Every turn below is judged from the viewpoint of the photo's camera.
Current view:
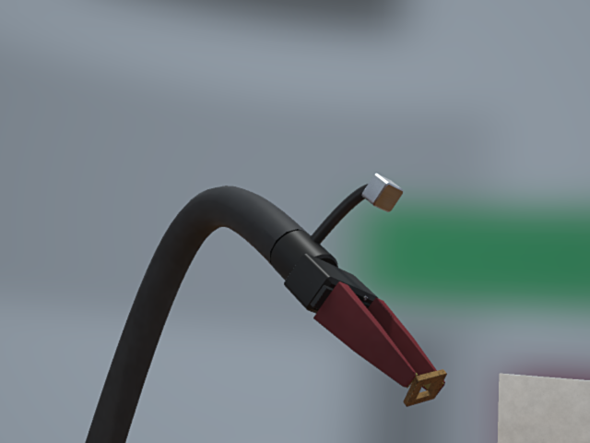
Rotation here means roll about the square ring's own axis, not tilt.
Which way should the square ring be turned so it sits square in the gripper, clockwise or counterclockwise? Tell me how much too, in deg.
Clockwise, 29°
